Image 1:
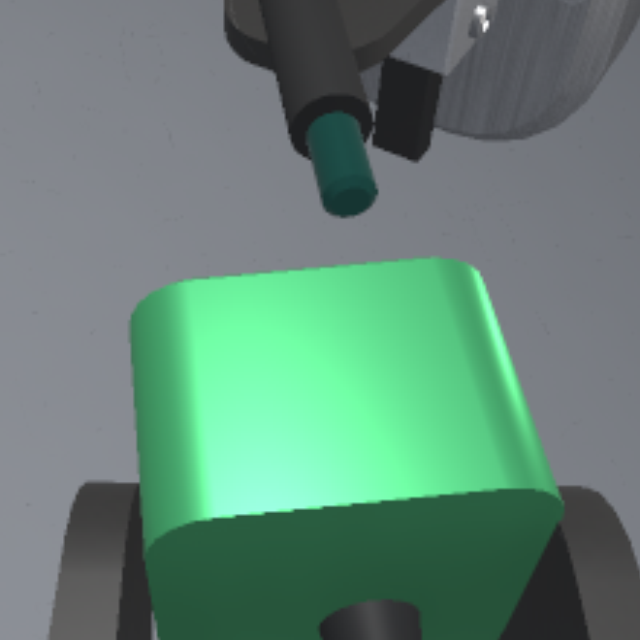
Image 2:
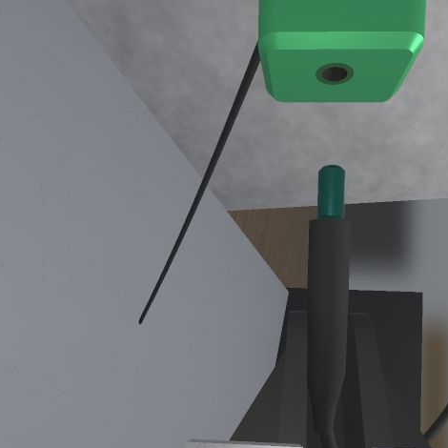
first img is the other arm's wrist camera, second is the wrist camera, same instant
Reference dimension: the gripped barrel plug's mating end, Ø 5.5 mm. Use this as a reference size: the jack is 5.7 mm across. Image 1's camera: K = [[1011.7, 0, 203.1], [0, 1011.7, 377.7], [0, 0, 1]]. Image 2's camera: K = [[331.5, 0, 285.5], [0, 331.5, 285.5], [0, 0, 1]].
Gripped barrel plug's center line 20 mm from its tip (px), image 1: [317, 75]
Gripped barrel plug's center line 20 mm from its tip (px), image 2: [328, 264]

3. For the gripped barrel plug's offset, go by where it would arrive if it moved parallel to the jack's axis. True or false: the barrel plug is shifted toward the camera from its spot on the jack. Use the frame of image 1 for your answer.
False
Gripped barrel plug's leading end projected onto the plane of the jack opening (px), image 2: [335, 55]

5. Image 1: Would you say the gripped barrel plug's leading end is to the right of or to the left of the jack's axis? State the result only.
Right

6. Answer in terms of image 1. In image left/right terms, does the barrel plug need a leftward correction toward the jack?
Yes
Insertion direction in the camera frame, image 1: [0.10, 0.79, -0.60]
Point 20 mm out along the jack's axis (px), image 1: [286, 222]
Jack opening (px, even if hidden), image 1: [321, 391]
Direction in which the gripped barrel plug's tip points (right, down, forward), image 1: [0.10, 0.79, -0.60]
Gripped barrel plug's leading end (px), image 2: [331, 167]
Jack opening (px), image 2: [334, 74]
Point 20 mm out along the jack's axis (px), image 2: [331, 165]
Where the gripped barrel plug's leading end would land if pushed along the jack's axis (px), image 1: [400, 387]
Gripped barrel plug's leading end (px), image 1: [351, 202]

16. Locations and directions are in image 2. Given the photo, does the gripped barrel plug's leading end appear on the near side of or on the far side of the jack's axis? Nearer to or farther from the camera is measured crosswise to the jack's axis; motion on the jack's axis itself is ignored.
Near side

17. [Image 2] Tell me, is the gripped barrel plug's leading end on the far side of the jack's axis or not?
No
